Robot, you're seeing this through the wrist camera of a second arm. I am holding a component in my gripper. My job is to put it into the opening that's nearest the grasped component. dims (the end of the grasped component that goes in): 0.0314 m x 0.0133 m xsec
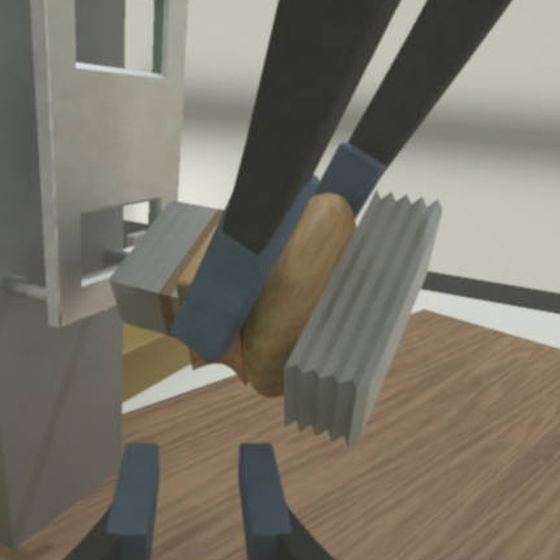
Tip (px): [145, 260]
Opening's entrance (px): [124, 238]
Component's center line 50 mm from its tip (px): [340, 305]
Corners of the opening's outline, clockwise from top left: [82, 214], [160, 200], [157, 258], [84, 282]
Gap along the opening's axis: 9 mm
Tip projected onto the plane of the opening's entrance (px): [115, 253]
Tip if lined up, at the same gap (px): [153, 244]
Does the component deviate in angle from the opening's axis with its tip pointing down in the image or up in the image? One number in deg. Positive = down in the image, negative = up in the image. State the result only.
-1
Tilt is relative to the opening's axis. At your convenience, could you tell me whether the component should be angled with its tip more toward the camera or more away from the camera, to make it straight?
Away
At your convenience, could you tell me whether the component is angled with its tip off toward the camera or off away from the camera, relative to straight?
Toward
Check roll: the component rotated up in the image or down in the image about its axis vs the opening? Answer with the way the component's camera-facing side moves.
Down
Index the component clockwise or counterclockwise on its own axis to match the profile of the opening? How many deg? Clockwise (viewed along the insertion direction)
Clockwise, 28°
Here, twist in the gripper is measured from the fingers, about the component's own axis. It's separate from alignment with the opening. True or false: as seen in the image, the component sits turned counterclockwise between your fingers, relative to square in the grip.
True
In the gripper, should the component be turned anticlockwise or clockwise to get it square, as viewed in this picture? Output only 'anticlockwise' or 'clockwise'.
clockwise
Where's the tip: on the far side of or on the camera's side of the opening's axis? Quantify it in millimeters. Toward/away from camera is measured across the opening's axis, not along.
Camera's side, 3 mm
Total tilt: 3°
